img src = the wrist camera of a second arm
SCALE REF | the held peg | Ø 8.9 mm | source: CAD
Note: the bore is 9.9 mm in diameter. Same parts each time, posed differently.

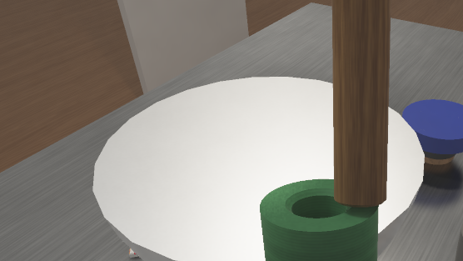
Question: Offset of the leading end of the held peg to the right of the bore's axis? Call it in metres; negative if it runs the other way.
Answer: 0.0071
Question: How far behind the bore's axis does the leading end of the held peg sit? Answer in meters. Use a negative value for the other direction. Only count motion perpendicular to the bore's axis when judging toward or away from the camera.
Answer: -0.0017
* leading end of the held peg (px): (360, 201)
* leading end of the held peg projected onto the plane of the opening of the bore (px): (360, 205)
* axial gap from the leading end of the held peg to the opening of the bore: 0.0009 m

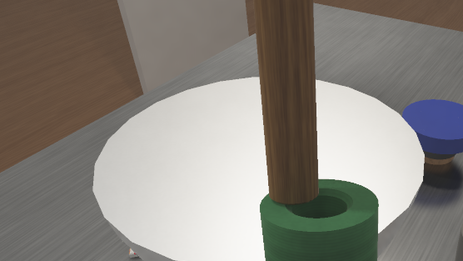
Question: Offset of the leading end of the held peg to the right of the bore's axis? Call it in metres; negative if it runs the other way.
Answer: -0.0044
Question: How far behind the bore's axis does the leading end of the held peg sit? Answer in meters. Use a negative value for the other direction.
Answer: 0.0028
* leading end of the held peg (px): (294, 195)
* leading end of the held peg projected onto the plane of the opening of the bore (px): (294, 196)
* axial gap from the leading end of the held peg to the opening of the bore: 0.0002 m

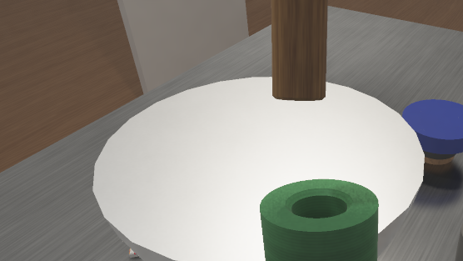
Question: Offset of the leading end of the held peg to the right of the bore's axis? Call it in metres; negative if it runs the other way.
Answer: -0.0026
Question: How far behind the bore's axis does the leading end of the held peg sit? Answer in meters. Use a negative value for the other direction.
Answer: 0.0050
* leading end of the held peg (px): (299, 98)
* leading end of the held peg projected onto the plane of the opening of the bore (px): (304, 191)
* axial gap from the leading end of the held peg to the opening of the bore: 0.0170 m
